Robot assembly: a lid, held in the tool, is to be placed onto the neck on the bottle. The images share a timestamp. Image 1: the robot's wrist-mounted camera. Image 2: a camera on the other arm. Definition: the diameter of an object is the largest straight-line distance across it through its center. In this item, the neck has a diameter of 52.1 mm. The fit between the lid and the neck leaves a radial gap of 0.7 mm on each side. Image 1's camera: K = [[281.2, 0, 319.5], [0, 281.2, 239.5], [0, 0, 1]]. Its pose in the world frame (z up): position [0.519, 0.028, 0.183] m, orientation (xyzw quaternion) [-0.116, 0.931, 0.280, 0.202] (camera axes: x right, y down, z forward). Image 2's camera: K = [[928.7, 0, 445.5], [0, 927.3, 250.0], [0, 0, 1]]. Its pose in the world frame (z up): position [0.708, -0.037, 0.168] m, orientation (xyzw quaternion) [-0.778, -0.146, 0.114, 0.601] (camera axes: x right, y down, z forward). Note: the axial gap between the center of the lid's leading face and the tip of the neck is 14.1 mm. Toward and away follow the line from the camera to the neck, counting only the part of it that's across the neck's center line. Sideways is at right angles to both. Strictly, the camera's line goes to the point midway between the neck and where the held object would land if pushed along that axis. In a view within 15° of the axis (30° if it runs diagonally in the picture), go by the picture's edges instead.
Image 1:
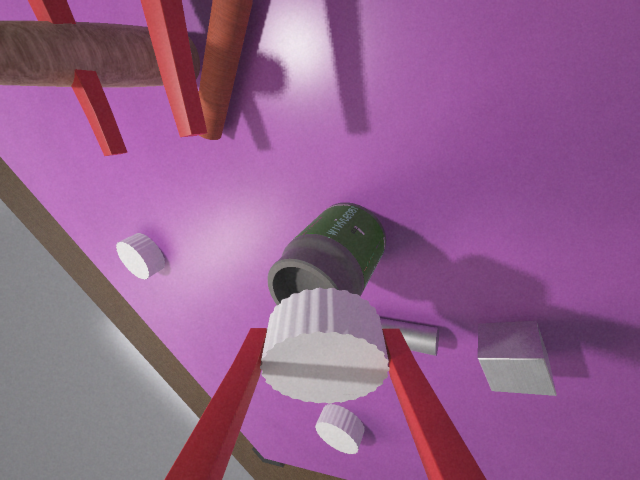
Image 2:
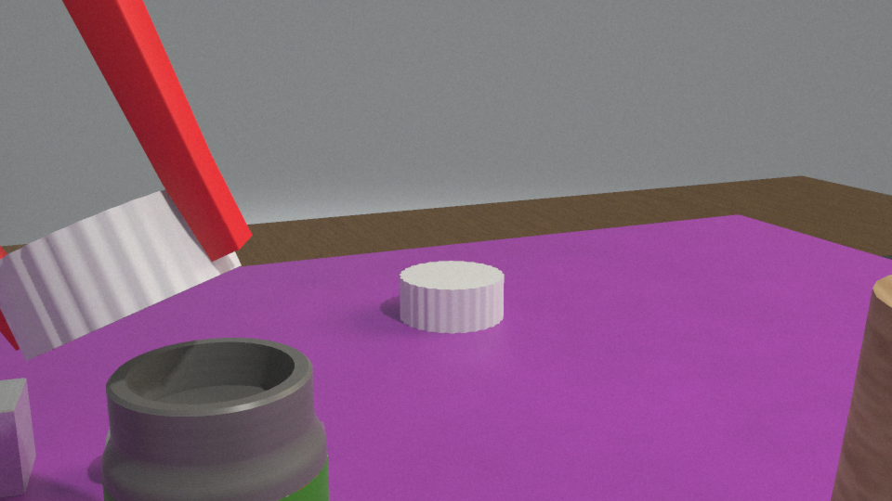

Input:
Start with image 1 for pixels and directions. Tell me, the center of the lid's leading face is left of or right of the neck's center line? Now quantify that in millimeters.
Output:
19.2 mm right

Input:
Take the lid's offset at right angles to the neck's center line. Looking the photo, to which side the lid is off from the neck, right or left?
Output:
Right

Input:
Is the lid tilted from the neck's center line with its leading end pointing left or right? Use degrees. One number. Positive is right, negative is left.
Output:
-24

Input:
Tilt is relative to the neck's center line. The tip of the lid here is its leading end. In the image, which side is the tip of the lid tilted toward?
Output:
Left
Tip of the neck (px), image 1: (303, 297)
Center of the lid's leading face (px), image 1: (324, 327)
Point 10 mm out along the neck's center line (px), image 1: (294, 308)
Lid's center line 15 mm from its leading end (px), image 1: (324, 353)
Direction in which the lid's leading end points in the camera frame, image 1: [0.01, -0.57, 0.82]
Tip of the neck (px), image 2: (211, 370)
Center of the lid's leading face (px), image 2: (137, 311)
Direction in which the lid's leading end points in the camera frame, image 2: [0.41, 0.91, 0.07]
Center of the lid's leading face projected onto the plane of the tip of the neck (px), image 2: (142, 362)
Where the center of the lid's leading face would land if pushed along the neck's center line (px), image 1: (335, 309)

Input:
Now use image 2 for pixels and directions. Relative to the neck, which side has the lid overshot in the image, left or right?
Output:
Left

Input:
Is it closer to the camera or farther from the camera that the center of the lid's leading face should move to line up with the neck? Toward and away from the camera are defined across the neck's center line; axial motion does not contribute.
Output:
Closer
